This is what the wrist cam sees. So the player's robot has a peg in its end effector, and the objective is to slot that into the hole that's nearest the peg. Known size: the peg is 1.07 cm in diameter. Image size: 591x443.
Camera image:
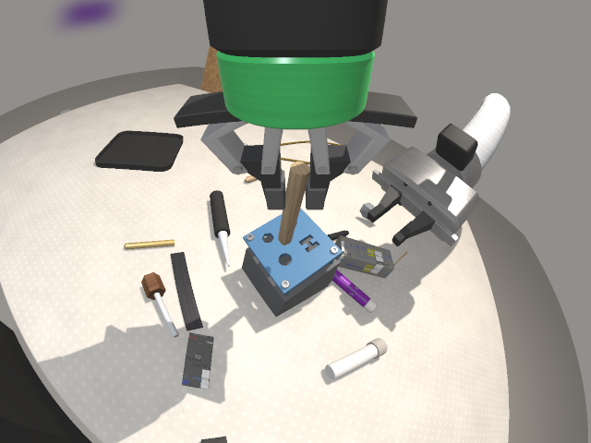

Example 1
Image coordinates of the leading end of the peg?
[284, 242]
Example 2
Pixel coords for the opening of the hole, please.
[284, 259]
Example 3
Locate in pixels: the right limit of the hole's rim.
[291, 258]
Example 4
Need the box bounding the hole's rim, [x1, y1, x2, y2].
[278, 253, 291, 265]
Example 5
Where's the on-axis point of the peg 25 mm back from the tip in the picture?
[288, 224]
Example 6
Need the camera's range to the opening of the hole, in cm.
20.1 cm
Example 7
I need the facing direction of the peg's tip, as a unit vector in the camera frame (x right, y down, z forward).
[-0.15, 0.58, 0.80]
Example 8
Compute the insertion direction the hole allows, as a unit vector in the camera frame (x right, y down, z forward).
[0.00, 0.57, 0.82]
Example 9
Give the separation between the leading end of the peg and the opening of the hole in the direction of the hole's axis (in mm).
22.4
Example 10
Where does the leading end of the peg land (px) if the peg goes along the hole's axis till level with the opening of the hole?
[285, 255]
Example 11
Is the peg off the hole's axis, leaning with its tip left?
Yes
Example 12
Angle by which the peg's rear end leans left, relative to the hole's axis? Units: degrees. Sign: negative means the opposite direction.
-8.6
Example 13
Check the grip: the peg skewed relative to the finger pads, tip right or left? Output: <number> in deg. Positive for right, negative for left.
-8.5
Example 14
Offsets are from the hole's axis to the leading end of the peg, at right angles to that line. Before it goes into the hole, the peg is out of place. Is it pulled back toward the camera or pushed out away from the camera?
Pushed out
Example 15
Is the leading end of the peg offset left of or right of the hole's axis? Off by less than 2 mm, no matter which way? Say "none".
none
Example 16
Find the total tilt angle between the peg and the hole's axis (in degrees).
8.6
